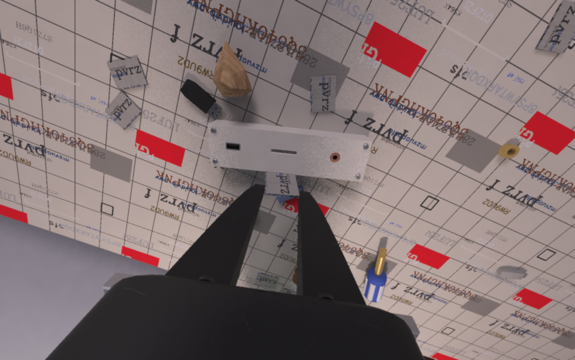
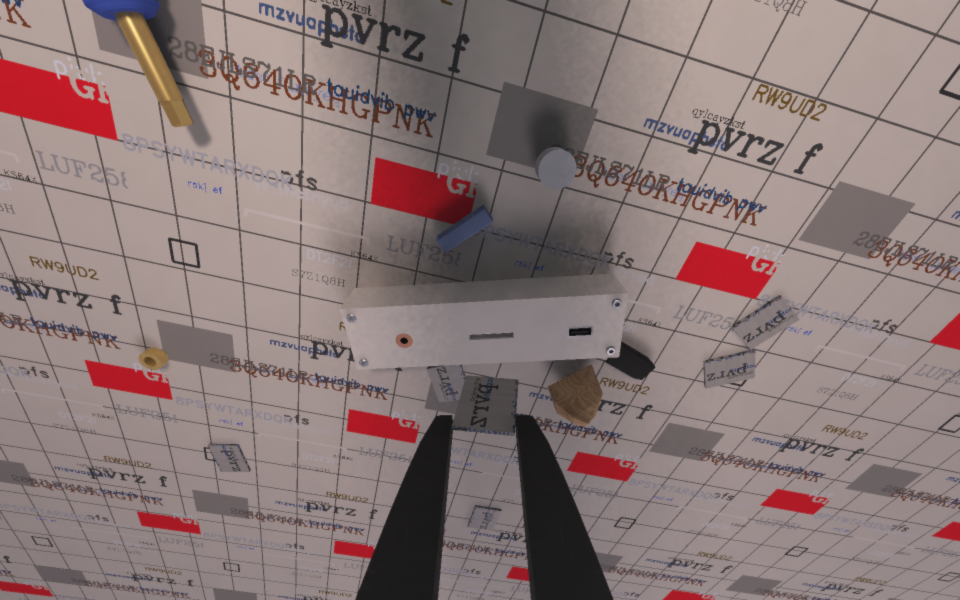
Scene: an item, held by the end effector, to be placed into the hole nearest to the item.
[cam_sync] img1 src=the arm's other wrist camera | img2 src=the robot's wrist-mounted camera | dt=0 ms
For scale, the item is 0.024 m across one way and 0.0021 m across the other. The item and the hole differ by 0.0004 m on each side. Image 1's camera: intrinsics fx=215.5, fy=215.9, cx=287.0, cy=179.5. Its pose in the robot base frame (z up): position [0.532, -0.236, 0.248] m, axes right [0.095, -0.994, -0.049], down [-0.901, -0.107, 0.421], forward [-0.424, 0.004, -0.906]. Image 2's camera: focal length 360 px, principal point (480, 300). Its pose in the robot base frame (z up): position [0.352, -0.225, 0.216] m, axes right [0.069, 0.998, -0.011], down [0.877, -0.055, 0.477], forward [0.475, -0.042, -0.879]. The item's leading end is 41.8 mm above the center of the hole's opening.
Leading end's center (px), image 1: (280, 173)
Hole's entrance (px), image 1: (283, 151)
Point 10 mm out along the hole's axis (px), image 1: (283, 155)
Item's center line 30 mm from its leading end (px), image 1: (281, 193)
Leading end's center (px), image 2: (492, 378)
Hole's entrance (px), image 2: (491, 336)
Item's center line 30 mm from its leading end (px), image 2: (483, 427)
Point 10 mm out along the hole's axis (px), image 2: (491, 346)
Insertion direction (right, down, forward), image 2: [0.01, -0.48, 0.88]
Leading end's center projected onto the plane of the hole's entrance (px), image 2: (490, 328)
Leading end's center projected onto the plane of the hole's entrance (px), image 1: (283, 156)

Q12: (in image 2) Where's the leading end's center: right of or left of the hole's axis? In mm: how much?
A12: 0 mm

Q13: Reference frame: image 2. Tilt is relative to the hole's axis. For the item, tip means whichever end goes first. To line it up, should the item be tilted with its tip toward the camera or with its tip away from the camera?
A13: Tilt it 3° with its tip toward the camera.

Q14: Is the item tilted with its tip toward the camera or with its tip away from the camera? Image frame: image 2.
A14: It's tilted 3° with its tip away from the camera.

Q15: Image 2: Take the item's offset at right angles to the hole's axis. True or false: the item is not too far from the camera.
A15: True

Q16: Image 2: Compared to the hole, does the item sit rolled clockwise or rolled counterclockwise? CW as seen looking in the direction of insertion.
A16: Clockwise

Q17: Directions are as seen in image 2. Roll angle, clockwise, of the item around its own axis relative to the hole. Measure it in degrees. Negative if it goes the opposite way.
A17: 3

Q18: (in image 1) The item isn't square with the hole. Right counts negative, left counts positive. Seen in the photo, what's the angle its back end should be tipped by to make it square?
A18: 8°

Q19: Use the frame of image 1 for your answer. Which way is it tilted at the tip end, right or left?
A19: left
